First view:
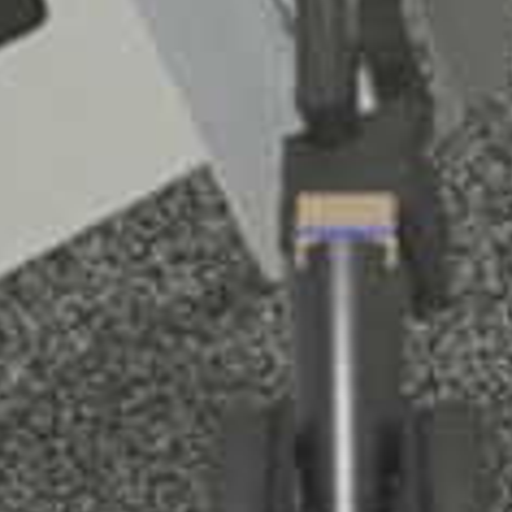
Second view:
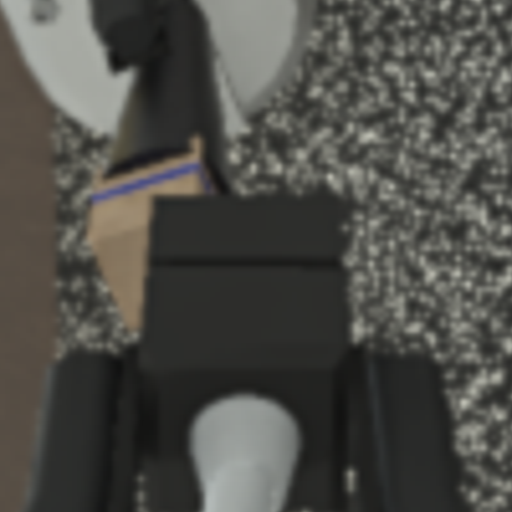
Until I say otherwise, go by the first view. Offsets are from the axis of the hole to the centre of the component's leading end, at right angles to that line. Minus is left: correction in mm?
2.3 mm
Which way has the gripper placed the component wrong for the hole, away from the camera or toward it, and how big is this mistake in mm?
Toward the camera, 7.0 mm.
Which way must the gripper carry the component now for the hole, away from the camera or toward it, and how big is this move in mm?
Away from the camera, 7.0 mm.
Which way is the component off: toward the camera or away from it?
Toward the camera, 7.0 mm.
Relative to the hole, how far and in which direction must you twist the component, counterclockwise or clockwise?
Twist it 19.9° counterclockwise.
